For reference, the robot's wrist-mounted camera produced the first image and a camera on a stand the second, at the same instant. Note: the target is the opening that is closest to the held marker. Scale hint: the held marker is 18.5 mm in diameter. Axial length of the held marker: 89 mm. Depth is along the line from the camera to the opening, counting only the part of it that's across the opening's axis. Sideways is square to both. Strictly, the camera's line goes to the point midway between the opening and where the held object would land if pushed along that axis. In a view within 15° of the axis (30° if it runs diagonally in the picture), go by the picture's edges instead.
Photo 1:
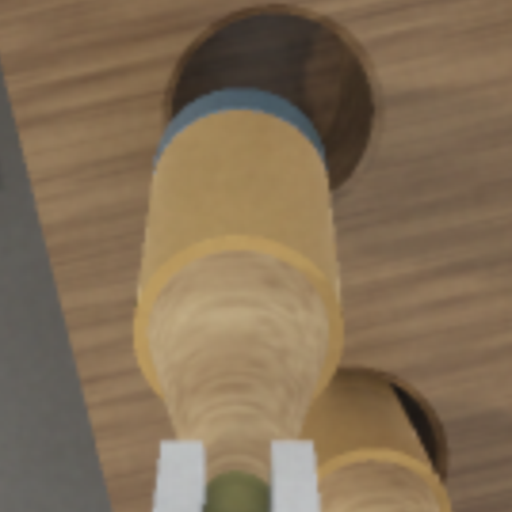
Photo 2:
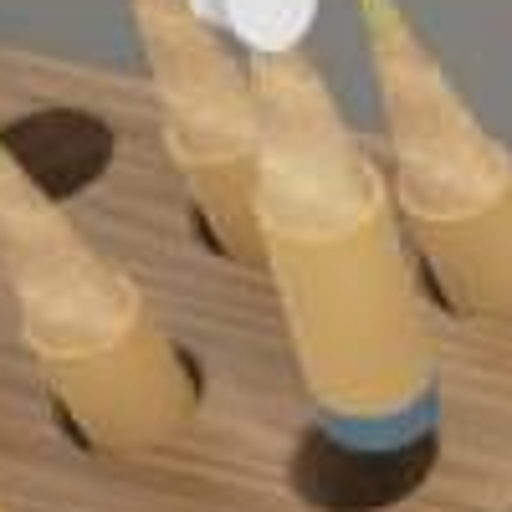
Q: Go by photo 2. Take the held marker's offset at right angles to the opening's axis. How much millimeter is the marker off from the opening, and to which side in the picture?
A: 5.5 mm to the right

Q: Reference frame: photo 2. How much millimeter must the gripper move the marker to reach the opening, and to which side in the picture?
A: 5.5 mm to the left

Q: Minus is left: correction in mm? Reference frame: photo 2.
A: -5.5 mm

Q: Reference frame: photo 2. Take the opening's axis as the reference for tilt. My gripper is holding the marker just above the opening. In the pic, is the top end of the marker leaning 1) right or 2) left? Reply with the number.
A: 1

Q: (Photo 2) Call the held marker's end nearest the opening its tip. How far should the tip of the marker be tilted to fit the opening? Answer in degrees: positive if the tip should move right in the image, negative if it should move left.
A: +8°
